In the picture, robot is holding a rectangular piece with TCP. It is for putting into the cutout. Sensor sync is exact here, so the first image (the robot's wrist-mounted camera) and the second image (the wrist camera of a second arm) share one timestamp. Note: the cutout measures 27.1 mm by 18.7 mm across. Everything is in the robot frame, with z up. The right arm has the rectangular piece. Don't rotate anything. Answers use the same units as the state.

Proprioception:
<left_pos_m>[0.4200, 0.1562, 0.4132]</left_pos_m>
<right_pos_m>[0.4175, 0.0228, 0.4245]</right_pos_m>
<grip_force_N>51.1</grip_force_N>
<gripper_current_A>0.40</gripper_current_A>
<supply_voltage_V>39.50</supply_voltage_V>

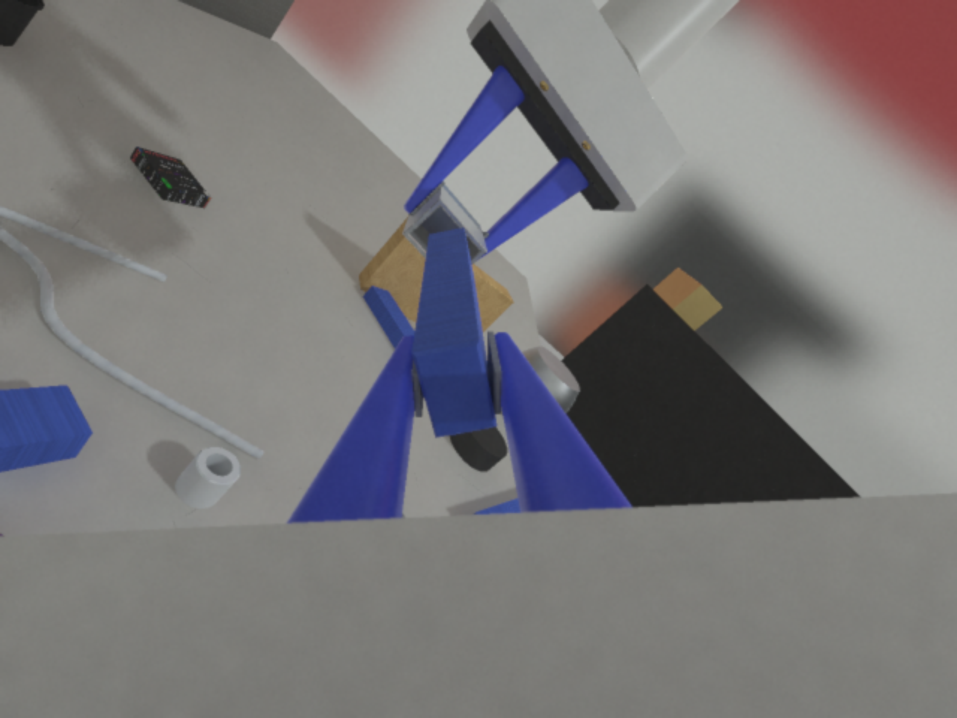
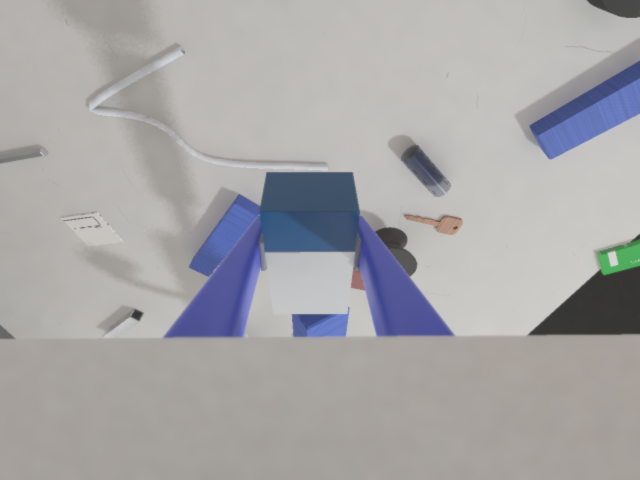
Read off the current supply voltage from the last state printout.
39.50 V
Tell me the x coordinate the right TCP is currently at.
0.4175 m
